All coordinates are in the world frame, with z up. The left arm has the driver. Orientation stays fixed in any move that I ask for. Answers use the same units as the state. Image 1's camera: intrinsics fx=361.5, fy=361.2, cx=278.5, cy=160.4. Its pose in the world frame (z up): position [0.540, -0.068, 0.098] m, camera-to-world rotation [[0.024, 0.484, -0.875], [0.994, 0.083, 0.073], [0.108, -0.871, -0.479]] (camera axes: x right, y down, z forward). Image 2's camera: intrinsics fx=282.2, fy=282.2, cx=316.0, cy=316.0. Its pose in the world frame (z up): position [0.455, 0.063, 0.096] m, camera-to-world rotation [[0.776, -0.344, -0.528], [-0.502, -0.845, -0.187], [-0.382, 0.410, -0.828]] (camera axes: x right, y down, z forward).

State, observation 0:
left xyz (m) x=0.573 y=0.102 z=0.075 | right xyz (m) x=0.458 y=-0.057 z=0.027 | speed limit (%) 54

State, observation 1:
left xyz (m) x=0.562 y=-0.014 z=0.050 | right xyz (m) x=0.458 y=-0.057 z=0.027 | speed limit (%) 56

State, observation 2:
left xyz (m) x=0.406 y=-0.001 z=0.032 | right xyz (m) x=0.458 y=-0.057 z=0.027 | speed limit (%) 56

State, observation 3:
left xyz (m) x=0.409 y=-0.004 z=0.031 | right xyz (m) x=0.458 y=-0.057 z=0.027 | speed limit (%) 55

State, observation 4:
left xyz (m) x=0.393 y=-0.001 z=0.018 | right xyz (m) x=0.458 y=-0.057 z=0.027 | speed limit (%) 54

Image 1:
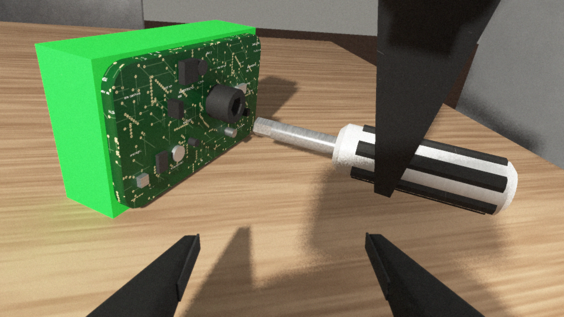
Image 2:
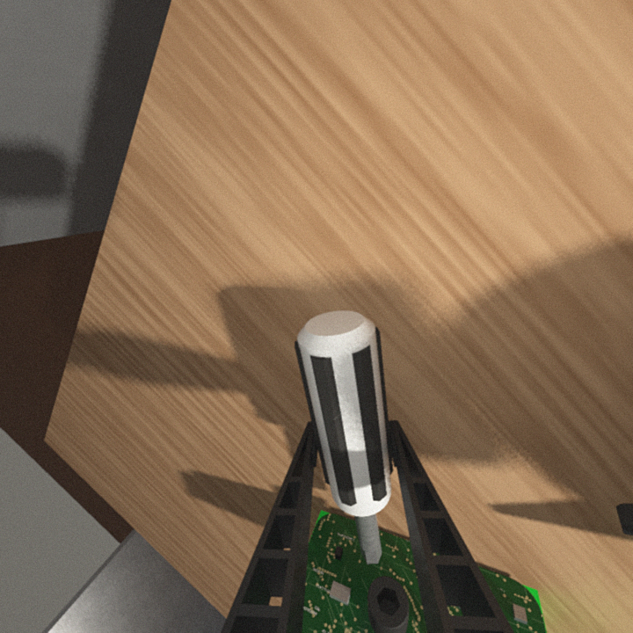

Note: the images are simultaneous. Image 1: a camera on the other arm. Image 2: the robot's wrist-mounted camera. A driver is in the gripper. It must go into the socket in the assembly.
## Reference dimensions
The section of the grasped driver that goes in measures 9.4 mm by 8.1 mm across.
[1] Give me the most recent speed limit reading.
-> 54%
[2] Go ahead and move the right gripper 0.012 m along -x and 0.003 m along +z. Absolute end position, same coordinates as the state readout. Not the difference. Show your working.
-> Now at x=0.458 y=-0.057 z=0.027
Move by x=-0.012 y=0.000 z=0.003
x: 0.458 - 0.012 = 0.446
y: -0.057 + 0.000 = -0.057
z: 0.027 + 0.003 = 0.030
Answer: x=0.446 y=-0.057 z=0.030
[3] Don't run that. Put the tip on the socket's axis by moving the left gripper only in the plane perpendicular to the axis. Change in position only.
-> x=0.008 y=-0.004 z=0.011
